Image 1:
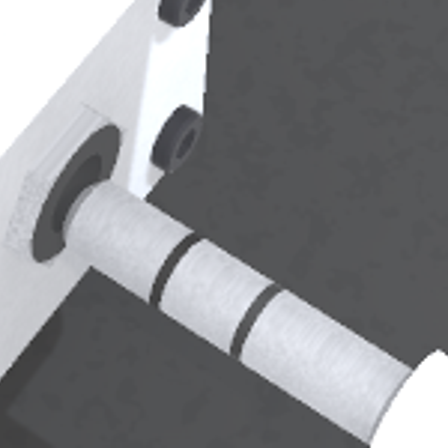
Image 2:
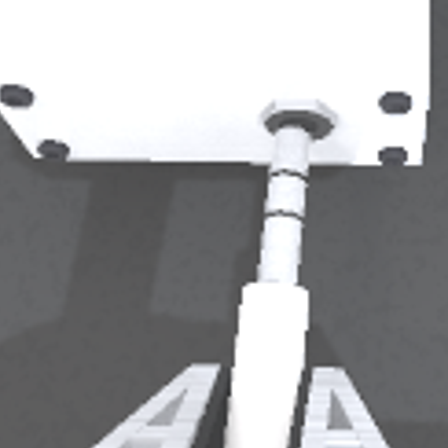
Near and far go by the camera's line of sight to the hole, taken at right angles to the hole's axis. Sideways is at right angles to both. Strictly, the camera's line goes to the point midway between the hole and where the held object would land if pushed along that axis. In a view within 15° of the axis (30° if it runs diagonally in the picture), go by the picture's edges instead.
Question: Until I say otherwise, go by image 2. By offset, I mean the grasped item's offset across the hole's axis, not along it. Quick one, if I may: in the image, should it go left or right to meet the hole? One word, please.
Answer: right
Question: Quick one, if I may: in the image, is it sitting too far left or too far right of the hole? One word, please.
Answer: left
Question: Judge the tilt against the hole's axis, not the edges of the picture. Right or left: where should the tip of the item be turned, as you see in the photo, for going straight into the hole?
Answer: left
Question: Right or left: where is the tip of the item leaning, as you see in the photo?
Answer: right
